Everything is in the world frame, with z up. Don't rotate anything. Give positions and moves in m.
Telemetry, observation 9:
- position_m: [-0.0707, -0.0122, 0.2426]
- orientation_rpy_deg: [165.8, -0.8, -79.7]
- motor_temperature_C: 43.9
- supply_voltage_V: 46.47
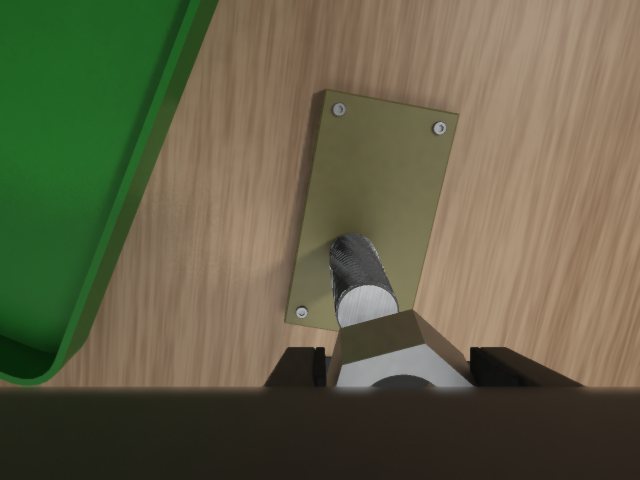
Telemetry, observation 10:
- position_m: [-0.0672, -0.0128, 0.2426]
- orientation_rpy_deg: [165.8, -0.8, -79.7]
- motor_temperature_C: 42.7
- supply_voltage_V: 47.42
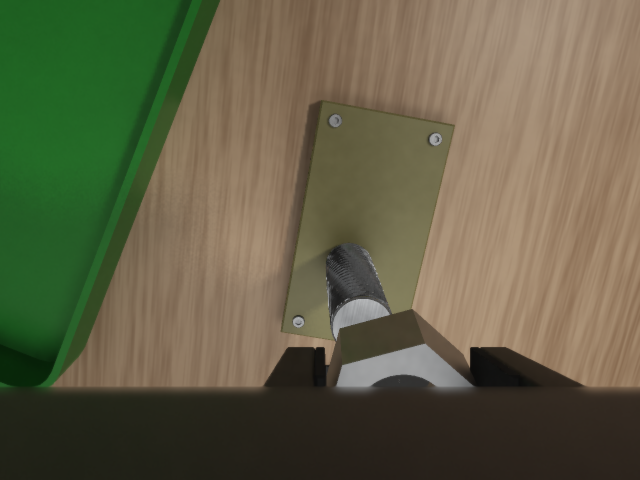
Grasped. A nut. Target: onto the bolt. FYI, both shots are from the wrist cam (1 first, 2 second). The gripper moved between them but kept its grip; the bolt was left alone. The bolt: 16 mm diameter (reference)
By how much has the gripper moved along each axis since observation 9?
[0.0035, -0.0006, 0.0000]
